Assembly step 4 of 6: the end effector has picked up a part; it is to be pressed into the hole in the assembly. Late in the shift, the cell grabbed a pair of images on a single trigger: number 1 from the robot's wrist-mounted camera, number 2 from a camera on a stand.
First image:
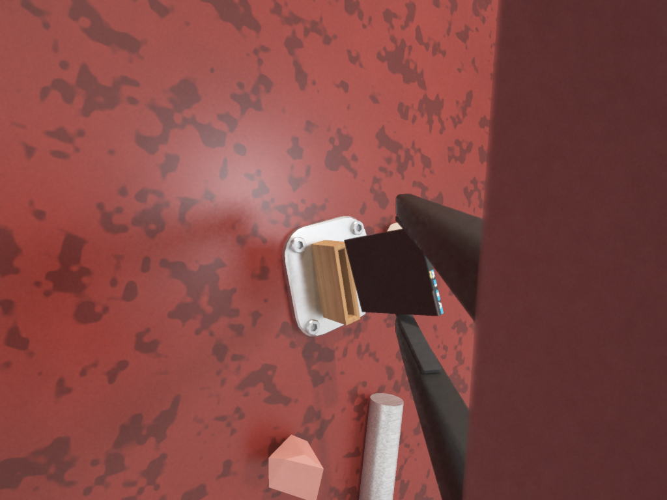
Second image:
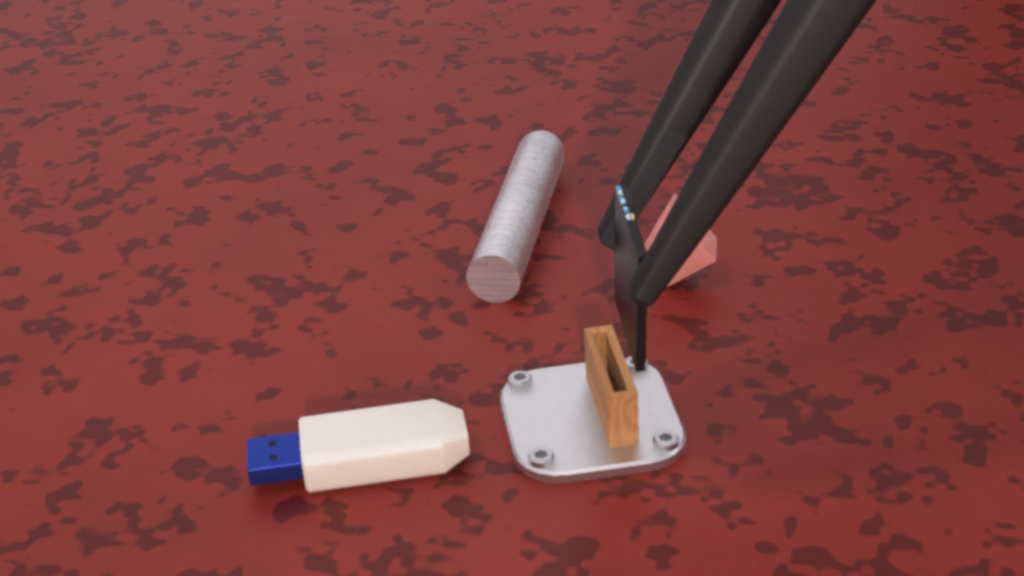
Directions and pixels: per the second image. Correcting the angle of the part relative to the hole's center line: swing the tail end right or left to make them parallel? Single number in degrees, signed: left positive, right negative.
2
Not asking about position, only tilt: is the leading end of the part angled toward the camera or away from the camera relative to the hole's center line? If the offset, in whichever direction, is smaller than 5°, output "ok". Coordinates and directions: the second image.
Away
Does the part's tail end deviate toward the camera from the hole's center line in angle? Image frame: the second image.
Yes
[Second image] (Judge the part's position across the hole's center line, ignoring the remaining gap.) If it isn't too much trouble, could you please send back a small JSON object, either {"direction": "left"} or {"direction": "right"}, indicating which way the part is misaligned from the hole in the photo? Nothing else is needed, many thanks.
{"direction": "right"}
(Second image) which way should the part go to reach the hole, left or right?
left
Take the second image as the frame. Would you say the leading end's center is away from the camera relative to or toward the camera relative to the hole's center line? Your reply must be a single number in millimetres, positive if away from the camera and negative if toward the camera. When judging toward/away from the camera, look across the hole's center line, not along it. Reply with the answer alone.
-5
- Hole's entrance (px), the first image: (347, 284)
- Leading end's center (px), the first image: (354, 275)
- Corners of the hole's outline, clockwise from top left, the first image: (339, 250), (345, 248), (355, 315), (349, 318)
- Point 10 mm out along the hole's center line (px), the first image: (366, 288)
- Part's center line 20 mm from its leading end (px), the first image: (398, 272)
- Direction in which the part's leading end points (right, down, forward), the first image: [-0.57, 0.09, 0.81]
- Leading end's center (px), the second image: (629, 334)
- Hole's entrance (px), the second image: (609, 359)
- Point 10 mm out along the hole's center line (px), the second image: (608, 321)
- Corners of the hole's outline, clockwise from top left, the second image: (593, 331), (605, 329), (627, 388), (614, 390)
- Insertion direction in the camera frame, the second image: [0.06, 0.86, 0.51]
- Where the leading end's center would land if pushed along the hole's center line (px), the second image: (630, 370)
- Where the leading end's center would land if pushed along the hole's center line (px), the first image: (337, 272)
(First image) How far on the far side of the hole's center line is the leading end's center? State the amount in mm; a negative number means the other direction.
-6
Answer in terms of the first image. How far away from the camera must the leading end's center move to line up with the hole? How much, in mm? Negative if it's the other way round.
6
